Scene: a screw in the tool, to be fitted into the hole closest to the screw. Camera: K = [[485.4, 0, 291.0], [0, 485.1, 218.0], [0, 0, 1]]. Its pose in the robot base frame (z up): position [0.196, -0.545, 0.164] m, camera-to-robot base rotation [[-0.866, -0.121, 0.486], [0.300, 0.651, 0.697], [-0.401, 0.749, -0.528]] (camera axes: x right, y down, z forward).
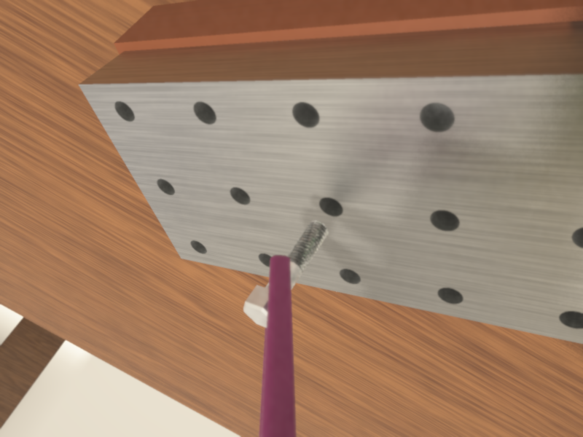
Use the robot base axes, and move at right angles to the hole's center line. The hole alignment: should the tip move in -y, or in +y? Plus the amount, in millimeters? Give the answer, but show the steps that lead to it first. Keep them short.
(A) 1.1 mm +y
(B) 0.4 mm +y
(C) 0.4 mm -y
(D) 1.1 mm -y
Move right ≈ -0.1 mm, along [-0.84, 0.54, 0.06]
Move away from the camera ≈ -1.3 mm, along [0.55, 0.83, 0.09]
y: -0.1 × 0.54 + -1.3 × 0.83 = -1.1 mm
Answer: D

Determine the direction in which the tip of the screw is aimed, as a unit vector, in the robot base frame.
[-0.10, 0.06, -0.99]

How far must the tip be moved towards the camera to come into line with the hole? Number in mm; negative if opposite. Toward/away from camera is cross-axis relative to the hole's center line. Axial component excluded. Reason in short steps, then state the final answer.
Tip at (319, 227), hole at (330, 207)
Gap along the axis ≈ 7.5 mm
Pushed straight in, it lands at (329, 209)
Its miss has a component of 2.9 px away from the camera
Scale that way ≈ 2.27 px/mm
Offset = 2.9 / 2.27 = 1.3 mm
Answer: 1.3

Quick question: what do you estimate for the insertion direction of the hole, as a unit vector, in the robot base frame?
[0.00, 0.11, -0.99]

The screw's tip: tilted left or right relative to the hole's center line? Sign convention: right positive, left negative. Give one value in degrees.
3

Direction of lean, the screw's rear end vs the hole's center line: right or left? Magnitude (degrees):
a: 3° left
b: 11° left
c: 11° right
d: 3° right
a

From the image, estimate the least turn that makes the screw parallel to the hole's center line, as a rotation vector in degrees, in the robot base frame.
[2, -6, -1]

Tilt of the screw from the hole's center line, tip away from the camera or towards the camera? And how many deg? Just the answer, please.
Towards, 5°
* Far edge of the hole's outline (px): (326, 214)
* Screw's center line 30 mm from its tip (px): (261, 313)
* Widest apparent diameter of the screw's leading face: 21 px
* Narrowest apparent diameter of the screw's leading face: 11 px
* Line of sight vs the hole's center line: 50°
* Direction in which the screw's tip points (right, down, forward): [0.50, -0.69, 0.52]
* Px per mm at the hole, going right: 3.5
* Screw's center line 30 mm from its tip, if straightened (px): (270, 313)
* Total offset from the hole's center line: 1.3 mm
